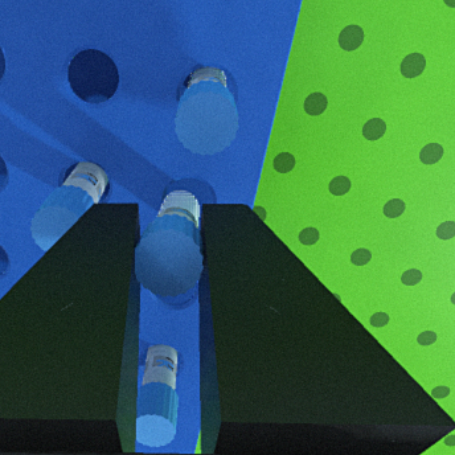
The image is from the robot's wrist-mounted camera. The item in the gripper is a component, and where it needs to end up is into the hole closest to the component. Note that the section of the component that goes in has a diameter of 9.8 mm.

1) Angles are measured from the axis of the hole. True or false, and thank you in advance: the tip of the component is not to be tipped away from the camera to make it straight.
True
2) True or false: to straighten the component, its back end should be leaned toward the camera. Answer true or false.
false
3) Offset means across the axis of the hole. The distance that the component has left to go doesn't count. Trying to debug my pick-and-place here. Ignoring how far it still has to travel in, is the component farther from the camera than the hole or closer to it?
Farther
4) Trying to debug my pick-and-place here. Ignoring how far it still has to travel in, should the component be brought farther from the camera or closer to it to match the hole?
Closer
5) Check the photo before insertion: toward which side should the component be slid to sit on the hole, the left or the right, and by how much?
The right, 2.0 mm
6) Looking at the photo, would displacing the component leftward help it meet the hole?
No
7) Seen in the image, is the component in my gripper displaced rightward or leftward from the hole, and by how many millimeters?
Leftward, 2.0 mm
